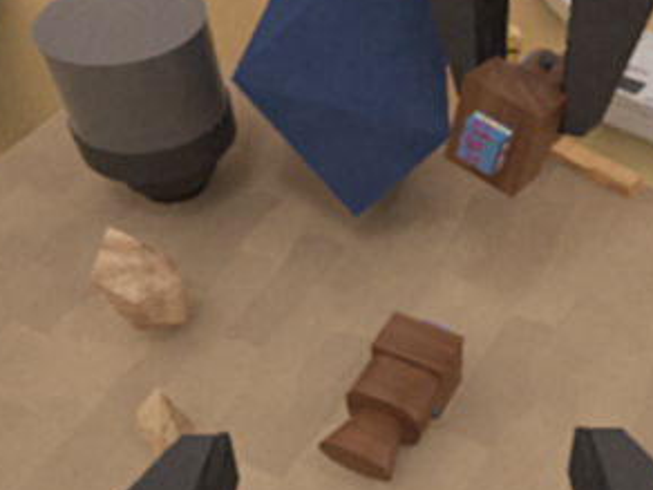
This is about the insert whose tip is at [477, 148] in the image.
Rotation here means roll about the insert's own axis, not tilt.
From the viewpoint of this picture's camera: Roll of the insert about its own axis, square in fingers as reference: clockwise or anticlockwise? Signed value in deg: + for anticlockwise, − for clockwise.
-16

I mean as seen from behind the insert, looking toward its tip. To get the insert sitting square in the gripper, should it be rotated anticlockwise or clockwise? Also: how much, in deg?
Clockwise, 16°

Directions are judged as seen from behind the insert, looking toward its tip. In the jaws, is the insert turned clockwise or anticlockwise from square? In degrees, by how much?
Anticlockwise, 16°

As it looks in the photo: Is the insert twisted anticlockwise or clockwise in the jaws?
Clockwise
